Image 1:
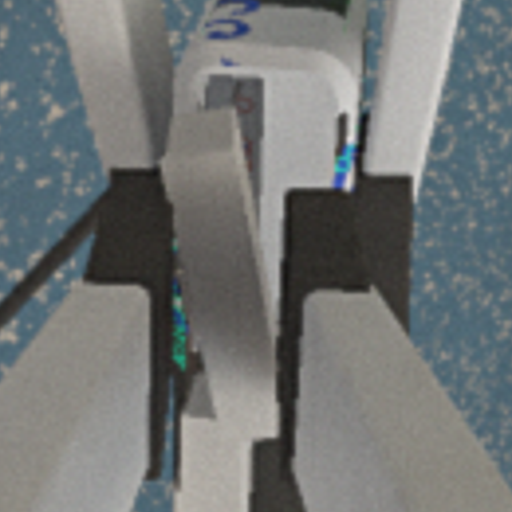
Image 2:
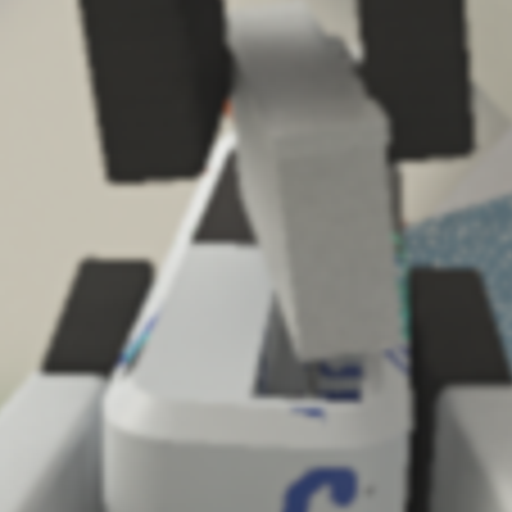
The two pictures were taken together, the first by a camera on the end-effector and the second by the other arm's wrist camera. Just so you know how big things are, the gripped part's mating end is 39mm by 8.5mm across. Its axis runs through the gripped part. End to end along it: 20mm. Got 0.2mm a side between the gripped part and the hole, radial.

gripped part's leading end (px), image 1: [230, 241]
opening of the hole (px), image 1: [228, 205]
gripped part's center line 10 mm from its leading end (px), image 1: [229, 271]
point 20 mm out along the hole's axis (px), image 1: [205, 277]
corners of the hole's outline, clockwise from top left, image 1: [198, 72], [264, 77], [256, 325], [195, 319]
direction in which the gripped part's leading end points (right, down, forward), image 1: [0.04, -0.31, 0.95]
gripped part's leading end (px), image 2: [312, 263]
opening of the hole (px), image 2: [317, 313]
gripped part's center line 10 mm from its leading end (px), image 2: [301, 163]
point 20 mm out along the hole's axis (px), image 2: [325, 99]
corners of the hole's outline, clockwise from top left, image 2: [283, 244], [369, 248], [362, 403], [249, 398]
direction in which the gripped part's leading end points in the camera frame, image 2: [0.10, 0.93, 0.34]
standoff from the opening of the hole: 4 mm
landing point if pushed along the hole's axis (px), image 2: [311, 298]
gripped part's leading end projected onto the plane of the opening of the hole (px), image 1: [233, 229]
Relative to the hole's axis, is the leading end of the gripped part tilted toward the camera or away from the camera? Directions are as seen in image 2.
away
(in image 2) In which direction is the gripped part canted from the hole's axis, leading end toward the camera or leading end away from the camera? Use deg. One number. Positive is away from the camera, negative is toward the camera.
6
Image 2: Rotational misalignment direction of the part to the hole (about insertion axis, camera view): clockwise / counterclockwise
counterclockwise
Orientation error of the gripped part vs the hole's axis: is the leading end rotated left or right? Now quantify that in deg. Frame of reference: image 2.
right, 8°
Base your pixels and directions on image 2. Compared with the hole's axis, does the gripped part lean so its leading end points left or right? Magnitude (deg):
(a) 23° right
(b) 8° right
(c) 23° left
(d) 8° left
b
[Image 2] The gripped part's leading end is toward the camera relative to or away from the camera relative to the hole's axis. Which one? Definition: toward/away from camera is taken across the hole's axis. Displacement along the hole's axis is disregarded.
away
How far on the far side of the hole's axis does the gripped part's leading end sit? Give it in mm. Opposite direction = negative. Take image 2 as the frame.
4
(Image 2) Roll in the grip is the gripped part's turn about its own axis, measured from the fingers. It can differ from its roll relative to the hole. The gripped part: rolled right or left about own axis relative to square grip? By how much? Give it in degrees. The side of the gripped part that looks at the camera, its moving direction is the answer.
right, 12°
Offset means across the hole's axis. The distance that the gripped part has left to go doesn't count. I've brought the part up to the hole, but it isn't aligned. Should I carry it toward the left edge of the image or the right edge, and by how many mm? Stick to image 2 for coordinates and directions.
The right edge, 1 mm
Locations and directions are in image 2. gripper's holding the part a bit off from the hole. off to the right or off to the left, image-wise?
to the left
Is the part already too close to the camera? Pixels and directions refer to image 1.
No
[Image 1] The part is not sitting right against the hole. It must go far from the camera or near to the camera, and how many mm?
Near to the camera, by 4 mm.
